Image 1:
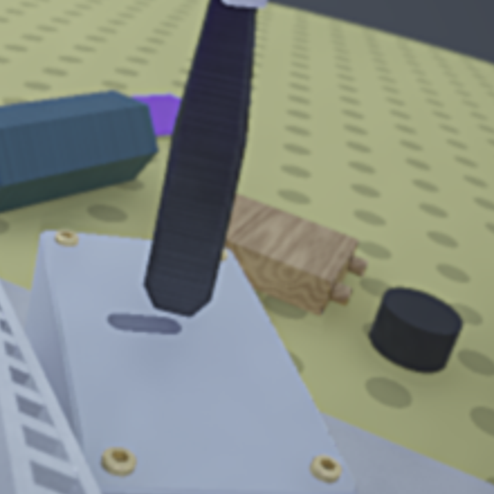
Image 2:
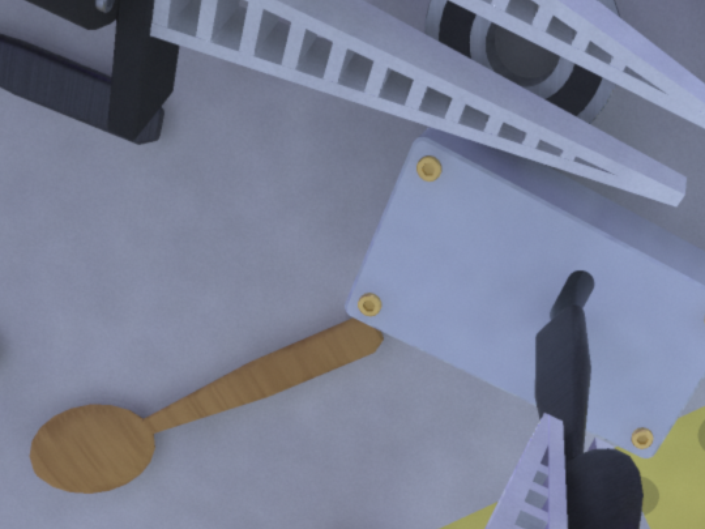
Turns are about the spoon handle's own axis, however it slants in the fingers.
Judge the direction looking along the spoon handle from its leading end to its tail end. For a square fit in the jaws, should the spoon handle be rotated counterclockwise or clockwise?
Clockwise
